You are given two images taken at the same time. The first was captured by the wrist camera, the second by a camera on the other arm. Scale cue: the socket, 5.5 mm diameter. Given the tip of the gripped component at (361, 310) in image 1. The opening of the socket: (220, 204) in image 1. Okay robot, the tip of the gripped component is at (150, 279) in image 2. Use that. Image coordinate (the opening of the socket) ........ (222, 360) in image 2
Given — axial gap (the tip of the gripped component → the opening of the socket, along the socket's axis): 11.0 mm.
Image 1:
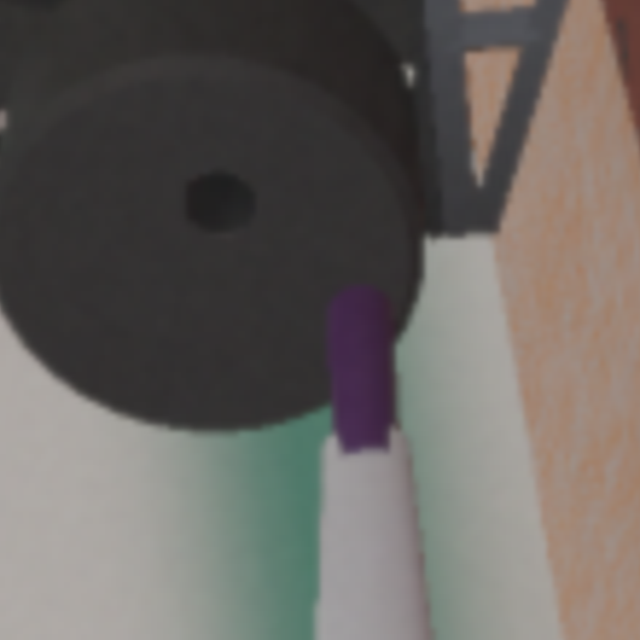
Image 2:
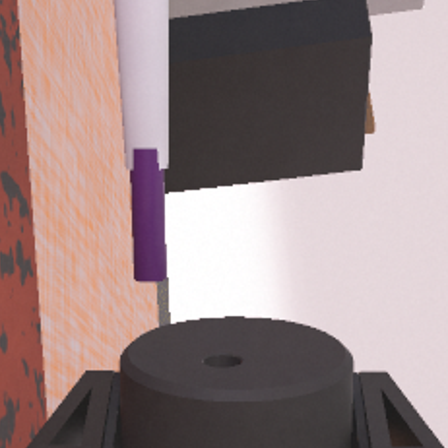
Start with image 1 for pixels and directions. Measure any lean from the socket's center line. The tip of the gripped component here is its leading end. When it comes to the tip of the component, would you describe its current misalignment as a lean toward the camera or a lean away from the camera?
Toward
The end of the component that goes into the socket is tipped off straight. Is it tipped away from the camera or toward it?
toward
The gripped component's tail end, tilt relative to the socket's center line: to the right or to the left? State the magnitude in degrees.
1.8° right
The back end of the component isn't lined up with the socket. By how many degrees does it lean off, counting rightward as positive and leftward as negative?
+1.8°
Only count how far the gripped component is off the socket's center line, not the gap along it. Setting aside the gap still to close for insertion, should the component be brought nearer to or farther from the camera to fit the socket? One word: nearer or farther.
nearer
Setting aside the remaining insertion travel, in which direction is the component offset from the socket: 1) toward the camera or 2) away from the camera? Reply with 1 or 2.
2
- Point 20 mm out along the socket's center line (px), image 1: (207, 351)
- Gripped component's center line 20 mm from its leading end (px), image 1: (368, 483)
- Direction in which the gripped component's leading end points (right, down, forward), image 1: [-0.06, -0.67, 0.74]
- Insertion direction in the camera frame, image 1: [-0.03, -0.64, 0.77]
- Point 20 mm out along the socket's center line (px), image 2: (222, 223)
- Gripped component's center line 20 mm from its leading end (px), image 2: (146, 140)
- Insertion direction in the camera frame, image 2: [-0.01, 0.98, 0.19]
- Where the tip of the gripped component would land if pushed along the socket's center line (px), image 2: (151, 351)
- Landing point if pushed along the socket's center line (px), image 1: (361, 232)
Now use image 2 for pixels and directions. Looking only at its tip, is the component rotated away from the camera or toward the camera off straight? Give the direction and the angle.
Toward the camera, 3.0°
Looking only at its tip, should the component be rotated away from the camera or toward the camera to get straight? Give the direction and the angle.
Away from the camera, 3.0°
